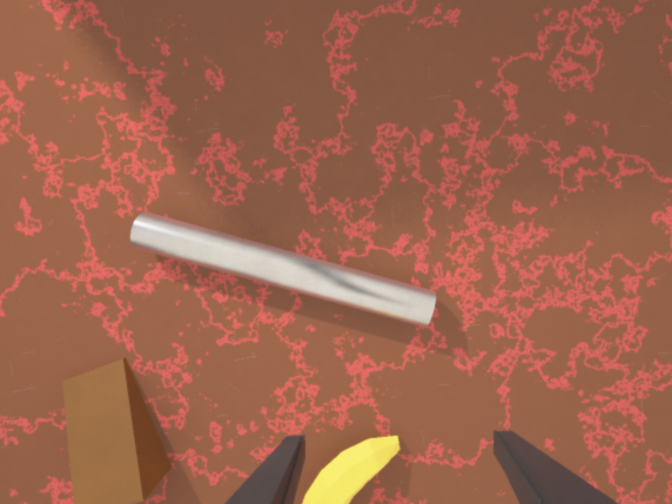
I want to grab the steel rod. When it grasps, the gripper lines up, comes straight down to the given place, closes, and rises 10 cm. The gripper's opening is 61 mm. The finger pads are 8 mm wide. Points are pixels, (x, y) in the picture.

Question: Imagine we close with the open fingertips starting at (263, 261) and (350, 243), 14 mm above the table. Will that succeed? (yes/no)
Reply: no
